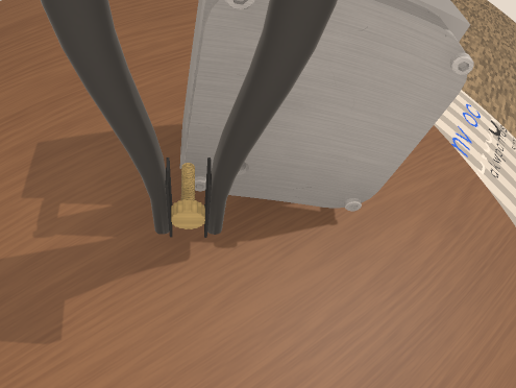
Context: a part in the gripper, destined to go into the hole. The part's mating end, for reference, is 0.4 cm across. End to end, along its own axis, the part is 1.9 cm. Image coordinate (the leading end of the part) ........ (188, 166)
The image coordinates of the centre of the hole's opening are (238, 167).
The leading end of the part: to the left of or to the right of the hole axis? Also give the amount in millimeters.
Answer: Left, 14.7 mm
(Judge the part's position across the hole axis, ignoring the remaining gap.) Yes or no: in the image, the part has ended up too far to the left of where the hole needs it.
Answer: Yes
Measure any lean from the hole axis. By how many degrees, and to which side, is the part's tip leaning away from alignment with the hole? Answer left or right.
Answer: 2 degrees, left
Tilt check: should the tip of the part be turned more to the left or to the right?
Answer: right
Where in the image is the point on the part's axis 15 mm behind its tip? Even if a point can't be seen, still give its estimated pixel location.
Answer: (188, 208)
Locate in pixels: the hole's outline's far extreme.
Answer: (237, 173)
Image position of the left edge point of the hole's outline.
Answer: (229, 167)
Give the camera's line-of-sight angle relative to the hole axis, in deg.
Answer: 51°
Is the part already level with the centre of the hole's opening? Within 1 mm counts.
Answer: Yes
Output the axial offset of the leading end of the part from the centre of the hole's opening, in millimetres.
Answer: 0.2 mm
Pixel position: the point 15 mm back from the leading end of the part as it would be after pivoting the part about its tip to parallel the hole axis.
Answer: (186, 208)
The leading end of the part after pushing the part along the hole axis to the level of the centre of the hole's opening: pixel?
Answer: (188, 166)
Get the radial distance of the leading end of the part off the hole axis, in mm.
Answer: 14.7 mm
